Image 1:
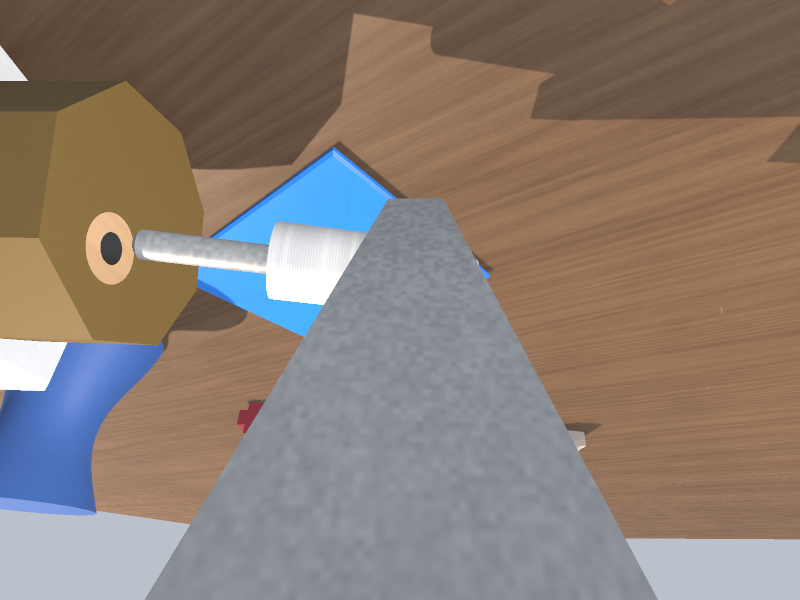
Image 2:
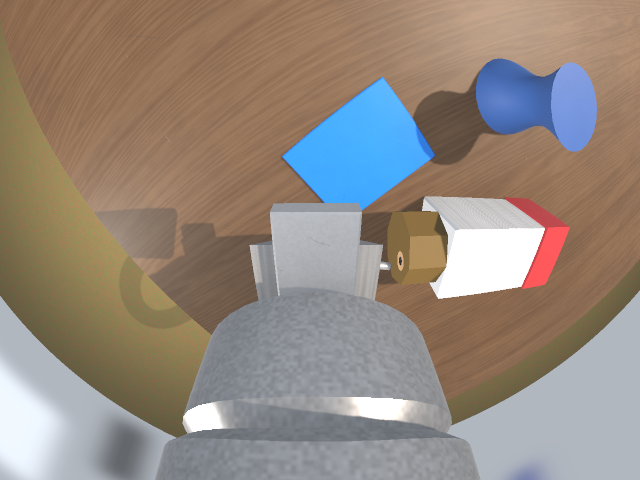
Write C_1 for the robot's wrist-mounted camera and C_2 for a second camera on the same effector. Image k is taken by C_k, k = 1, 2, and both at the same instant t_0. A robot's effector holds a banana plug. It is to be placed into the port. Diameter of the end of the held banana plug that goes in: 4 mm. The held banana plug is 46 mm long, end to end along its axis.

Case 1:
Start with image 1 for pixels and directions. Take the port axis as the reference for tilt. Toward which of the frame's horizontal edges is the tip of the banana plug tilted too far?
Toward the top edge
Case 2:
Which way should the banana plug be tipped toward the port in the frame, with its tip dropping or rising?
dropping
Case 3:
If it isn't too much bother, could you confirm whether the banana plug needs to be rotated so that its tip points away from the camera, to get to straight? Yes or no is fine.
Yes
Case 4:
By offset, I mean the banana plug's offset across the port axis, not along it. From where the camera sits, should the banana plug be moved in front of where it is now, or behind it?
behind
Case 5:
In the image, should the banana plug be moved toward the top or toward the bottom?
Bottom
